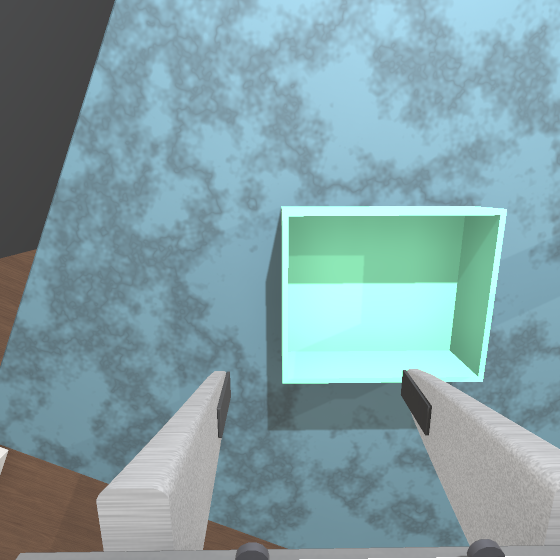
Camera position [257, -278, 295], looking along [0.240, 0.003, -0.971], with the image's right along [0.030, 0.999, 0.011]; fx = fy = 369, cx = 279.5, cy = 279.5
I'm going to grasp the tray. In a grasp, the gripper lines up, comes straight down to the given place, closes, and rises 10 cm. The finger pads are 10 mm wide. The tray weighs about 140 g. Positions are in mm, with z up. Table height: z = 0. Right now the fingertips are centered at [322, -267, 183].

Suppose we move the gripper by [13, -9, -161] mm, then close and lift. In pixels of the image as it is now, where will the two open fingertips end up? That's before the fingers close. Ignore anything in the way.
[244, 292] and [319, 292]

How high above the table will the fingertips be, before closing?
22 mm

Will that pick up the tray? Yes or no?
Yes

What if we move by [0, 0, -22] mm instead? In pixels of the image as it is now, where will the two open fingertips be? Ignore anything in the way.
[237, 355] and [383, 354]

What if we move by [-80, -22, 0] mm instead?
[137, 134] and [340, 133]

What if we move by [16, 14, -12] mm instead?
[274, 404] and [426, 402]

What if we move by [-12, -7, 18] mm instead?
[196, 379] and [399, 377]

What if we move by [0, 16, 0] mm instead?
[276, 382] and [447, 380]

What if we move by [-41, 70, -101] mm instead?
[368, 225] and [468, 225]

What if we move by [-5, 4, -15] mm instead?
[245, 350] and [399, 349]

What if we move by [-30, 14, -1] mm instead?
[270, 298] and [449, 296]
